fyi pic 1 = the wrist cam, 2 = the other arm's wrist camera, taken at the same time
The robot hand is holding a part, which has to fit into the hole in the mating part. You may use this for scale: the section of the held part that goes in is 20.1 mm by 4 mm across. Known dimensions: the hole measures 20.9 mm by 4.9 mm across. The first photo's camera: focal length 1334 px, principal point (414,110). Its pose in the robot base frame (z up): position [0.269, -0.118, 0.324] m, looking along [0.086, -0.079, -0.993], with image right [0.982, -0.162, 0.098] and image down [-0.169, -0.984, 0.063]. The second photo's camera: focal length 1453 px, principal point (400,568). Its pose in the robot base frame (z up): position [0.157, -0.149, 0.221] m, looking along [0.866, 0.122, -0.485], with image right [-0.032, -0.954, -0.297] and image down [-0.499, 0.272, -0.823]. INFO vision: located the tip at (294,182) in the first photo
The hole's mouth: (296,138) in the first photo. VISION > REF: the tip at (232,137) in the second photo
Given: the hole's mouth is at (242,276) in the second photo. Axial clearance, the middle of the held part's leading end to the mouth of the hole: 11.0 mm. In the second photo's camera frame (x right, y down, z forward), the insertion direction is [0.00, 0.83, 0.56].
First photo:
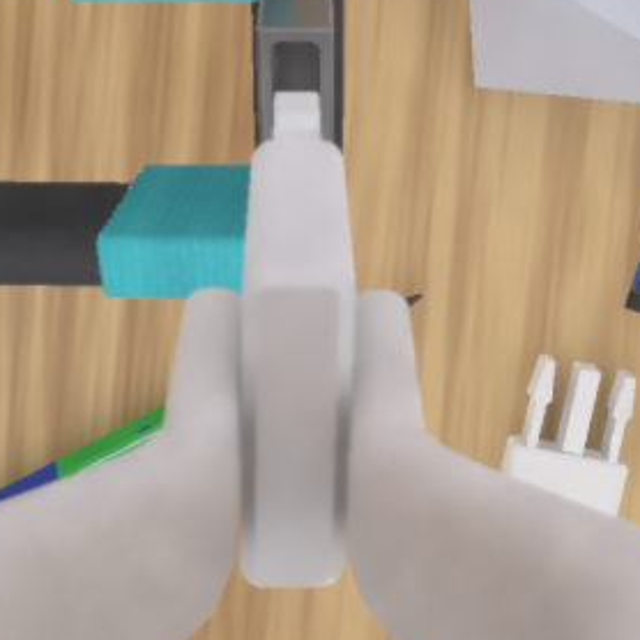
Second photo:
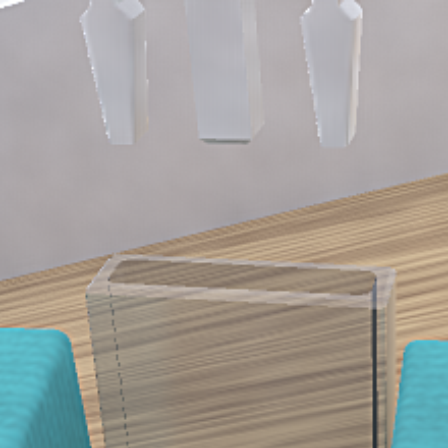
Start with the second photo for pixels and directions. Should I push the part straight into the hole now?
Yes. It's lined up and straight, so guide it straight in.
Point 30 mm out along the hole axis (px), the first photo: (291,279)
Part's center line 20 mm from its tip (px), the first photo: (295,277)
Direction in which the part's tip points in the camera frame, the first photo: [-0.09, -0.33, 0.94]
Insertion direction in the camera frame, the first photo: [-0.07, -0.36, 0.93]
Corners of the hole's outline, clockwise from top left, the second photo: (122,258), (377,271), (369,295), (105,282)
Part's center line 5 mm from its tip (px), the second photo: (226,69)
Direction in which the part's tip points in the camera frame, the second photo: [0.03, 0.84, 0.54]
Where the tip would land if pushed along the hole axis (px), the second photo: (241,276)
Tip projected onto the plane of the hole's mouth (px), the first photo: (296,137)
